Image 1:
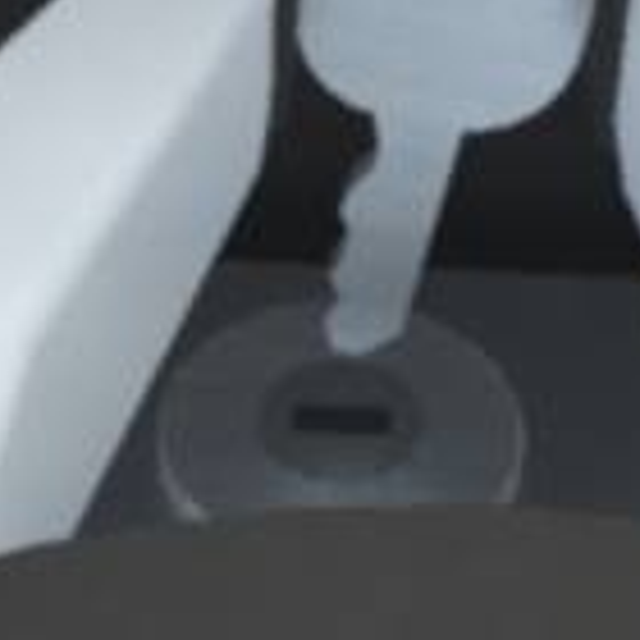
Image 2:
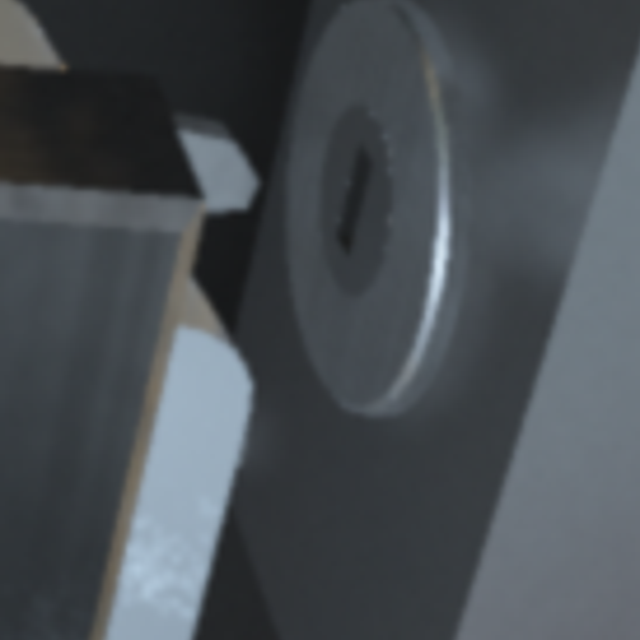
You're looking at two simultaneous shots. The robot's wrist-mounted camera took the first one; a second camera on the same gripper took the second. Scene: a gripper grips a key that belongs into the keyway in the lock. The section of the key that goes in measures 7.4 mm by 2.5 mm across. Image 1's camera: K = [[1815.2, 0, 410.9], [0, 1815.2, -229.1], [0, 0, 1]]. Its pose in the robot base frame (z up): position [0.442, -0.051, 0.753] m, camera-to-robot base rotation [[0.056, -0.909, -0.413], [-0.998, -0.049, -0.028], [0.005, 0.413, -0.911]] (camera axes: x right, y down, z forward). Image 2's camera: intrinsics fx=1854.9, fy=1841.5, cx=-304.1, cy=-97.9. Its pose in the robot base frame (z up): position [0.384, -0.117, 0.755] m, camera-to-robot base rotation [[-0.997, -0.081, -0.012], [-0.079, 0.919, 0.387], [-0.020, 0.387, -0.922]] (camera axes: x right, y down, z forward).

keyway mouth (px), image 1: x=341, y=420
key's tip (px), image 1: x=346, y=340
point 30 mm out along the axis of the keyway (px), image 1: x=358, y=104
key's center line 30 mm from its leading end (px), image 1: x=435, y=31
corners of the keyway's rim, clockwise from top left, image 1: x=293, y=404, x=390, y=408, x=390, y=435, x=291, y=431
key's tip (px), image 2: x=247, y=184
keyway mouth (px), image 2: x=354, y=199
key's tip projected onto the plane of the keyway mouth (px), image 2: x=351, y=192
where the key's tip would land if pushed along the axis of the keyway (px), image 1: x=342, y=412
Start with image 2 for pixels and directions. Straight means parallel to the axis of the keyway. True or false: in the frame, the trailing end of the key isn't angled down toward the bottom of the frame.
True
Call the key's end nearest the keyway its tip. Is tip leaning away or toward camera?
away
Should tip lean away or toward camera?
toward
